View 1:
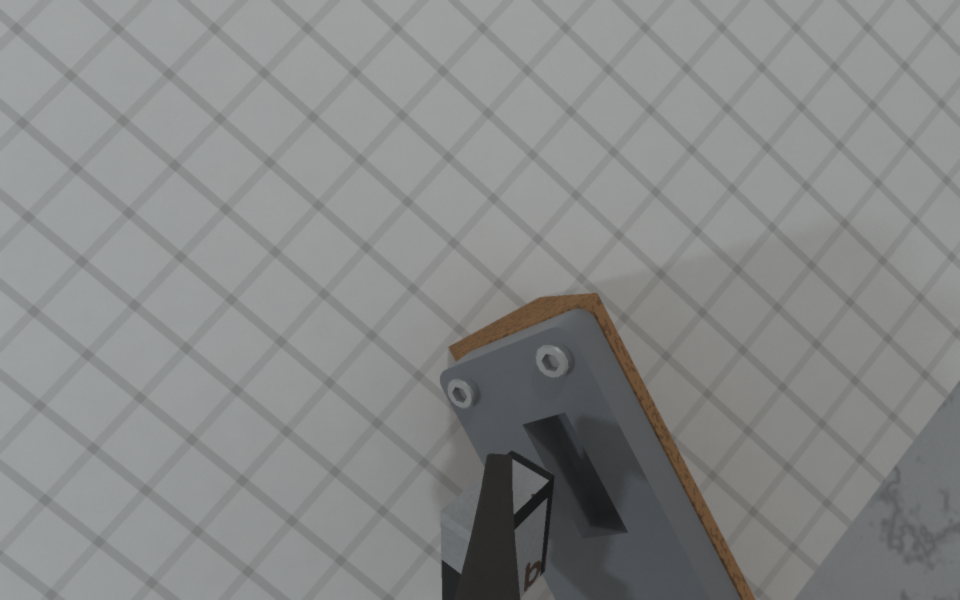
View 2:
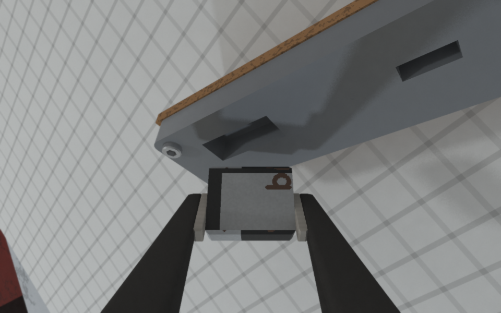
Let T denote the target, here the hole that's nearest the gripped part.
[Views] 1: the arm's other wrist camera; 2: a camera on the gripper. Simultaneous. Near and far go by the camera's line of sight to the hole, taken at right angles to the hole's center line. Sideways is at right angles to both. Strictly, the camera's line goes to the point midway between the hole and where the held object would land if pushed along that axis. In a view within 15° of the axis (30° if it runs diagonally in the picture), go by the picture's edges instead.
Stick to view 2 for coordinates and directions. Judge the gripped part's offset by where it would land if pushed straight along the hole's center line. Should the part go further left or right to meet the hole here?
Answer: left
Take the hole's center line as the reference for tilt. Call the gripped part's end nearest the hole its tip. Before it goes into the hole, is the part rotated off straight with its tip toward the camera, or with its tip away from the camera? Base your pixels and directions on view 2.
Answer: It's rotated with its tip toward the camera.
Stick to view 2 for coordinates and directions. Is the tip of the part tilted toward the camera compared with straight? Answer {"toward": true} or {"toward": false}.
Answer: {"toward": true}
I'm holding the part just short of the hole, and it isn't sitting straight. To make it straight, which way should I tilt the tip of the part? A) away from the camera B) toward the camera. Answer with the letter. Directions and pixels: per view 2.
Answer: A
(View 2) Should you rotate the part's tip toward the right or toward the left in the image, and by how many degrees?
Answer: Toward the right, 6°
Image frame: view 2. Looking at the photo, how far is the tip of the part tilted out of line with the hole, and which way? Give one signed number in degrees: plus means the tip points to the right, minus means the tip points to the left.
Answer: -6°
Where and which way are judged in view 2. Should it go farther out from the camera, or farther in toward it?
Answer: Farther in toward the camera, 3.9 mm.
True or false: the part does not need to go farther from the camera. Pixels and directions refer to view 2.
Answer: True
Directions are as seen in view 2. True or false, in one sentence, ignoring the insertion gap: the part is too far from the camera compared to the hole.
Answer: True, it is too far from the camera.
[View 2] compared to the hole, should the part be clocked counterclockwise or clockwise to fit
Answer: counterclockwise
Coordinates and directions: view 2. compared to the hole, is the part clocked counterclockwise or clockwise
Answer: clockwise
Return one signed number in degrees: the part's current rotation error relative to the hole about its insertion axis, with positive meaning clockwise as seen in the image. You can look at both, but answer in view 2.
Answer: 38
